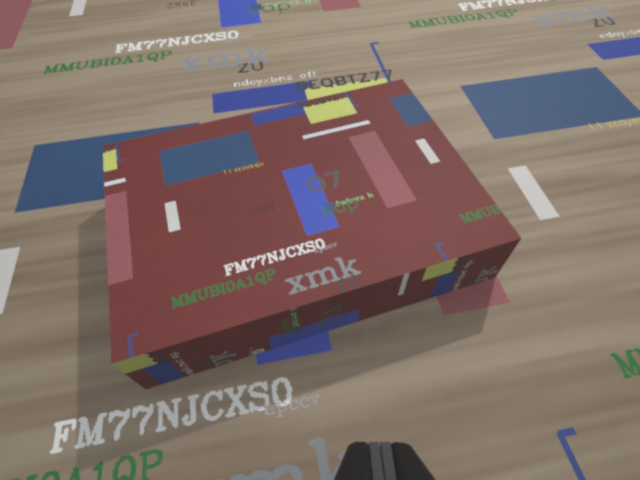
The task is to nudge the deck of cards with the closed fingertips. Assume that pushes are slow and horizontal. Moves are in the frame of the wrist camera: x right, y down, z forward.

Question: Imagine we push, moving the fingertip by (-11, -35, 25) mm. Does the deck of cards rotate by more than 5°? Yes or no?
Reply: No
